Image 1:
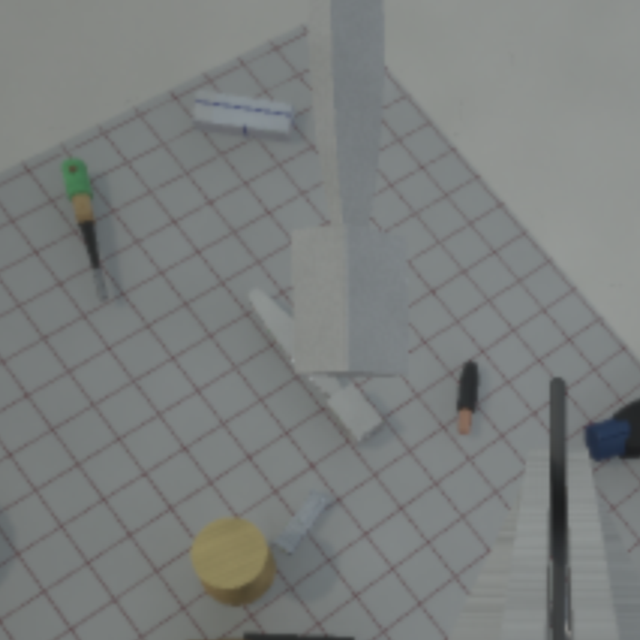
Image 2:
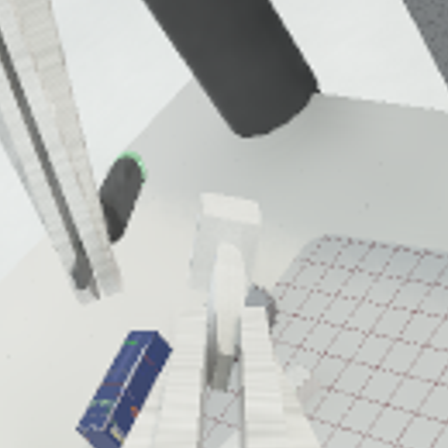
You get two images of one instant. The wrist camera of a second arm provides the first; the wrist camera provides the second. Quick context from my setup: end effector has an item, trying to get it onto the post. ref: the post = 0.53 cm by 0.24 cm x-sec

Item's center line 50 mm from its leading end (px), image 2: (223, 300)
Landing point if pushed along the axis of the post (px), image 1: (352, 379)
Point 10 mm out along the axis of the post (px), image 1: (557, 312)
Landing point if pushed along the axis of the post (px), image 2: (224, 230)
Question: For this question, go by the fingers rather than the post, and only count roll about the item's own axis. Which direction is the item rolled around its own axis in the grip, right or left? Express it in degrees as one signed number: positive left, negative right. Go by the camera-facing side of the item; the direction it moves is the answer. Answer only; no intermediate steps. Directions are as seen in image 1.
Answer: 10.4
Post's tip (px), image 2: (78, 279)
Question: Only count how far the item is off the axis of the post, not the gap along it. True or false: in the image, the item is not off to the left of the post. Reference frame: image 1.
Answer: False
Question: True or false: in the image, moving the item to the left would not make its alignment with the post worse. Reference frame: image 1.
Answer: False
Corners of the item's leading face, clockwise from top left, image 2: (203, 191), (259, 201), (245, 269), (190, 259)
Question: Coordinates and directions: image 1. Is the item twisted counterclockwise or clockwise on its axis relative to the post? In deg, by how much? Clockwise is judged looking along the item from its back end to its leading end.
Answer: Clockwise, 32.2°
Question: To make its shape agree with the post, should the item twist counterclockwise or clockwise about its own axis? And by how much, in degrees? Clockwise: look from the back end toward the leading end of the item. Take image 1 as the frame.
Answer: Counterclockwise, 32.2°
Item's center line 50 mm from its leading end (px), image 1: (347, 48)
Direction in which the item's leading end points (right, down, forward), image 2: [0.01, -0.32, 0.95]
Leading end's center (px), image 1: (352, 375)
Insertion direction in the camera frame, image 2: [0.01, -0.32, 0.95]
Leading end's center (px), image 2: (224, 230)
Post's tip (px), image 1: (557, 378)
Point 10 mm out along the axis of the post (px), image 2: (72, 292)
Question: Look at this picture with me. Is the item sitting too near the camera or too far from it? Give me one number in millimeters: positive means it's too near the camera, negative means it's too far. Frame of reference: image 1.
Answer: -4.7 mm
